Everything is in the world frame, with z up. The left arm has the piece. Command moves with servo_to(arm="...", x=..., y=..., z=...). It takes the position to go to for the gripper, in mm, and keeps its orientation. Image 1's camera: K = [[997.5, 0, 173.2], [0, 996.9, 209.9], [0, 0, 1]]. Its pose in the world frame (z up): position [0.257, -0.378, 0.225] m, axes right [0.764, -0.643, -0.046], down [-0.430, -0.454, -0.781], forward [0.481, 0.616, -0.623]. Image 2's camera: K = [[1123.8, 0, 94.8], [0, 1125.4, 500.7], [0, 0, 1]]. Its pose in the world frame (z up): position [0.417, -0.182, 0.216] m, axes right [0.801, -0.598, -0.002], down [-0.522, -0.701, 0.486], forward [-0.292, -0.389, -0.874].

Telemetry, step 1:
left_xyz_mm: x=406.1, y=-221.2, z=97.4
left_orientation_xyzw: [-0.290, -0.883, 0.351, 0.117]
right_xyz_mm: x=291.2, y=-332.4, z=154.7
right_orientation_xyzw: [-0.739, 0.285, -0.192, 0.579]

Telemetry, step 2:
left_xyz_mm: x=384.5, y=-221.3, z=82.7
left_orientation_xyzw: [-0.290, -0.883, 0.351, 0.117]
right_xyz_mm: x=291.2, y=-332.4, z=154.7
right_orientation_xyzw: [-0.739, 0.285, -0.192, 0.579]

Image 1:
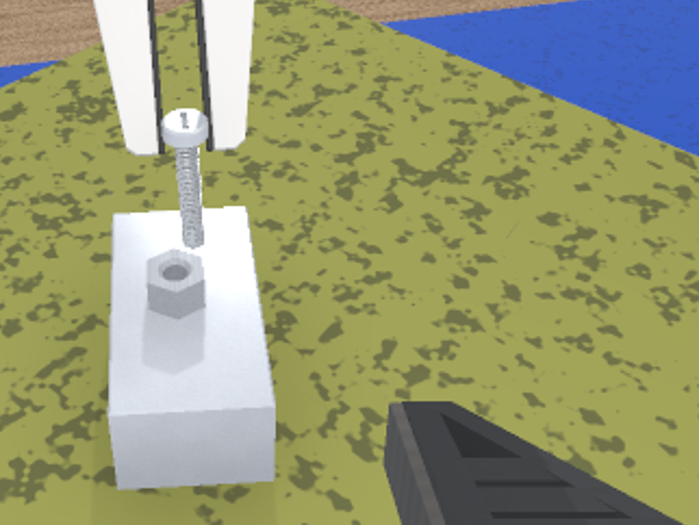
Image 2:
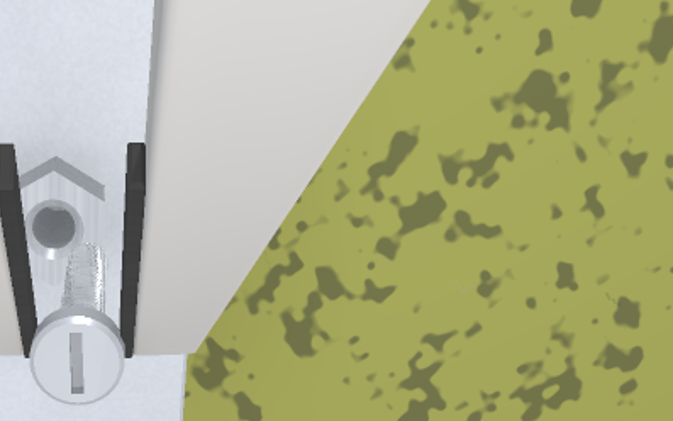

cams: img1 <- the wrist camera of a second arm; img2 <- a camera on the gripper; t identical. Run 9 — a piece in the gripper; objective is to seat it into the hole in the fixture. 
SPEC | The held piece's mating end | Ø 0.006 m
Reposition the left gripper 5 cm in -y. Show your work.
Now at x=384.5, y=-221.3, z=82.7
Move by x=0.0, y=-50.0, z=0.0
x: 384.5 + 0.0 = 384.5
y: -221.3 - 50.0 = -271.3
z: 82.7 + 0.0 = 82.7
Answer: servo_to(arm="left", x=384.5, y=-271.3, z=82.7)
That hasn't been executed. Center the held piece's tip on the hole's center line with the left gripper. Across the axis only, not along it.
servo_to(arm="left", x=381.1, y=-216.7, z=82.7)
